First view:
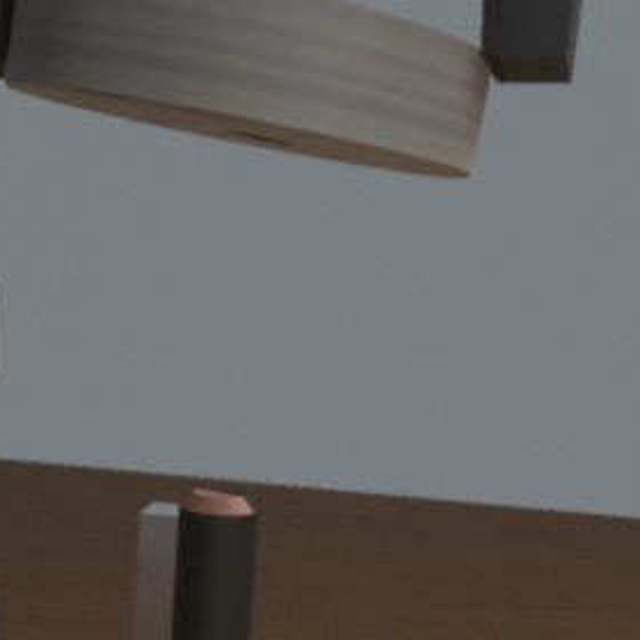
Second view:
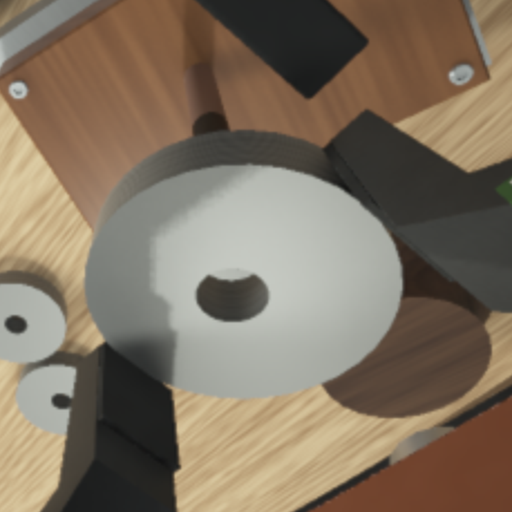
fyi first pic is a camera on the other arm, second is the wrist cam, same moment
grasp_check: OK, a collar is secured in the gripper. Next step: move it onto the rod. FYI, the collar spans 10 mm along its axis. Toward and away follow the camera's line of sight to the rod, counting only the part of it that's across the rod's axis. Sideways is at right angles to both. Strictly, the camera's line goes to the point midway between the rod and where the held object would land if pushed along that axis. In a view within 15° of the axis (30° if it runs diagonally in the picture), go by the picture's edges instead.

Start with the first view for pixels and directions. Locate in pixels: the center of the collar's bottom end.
[241, 134]

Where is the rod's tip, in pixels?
[220, 493]

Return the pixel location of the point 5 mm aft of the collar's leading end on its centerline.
[251, 75]

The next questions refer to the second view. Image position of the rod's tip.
[219, 169]

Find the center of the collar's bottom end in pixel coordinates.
[230, 254]

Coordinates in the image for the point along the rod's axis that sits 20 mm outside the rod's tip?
[231, 221]

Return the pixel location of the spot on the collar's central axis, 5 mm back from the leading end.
[231, 275]

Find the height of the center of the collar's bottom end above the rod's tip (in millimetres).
31.7 mm

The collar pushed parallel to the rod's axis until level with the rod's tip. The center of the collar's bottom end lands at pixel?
[212, 165]

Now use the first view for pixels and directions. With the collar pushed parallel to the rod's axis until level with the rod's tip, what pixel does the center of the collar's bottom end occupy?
[218, 496]

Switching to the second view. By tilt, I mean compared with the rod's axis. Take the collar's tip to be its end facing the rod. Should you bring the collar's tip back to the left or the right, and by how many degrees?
The left, 6°

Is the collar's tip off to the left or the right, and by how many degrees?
The right, 6°

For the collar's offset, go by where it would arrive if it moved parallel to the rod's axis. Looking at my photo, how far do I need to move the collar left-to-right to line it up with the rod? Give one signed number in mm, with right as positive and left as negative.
+1.1 mm

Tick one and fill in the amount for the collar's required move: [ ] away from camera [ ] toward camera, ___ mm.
Away from camera, 1.1 mm

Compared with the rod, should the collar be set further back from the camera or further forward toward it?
Further back

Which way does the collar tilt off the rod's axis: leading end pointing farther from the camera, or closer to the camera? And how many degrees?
Closer, 4°

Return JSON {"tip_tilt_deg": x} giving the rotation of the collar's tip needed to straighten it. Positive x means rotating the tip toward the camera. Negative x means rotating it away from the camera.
{"tip_tilt_deg": -4}

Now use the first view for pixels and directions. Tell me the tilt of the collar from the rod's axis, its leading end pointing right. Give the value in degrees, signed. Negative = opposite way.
-6

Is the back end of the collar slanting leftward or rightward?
It slants rightward.

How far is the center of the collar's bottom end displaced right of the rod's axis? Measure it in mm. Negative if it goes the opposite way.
-0.2
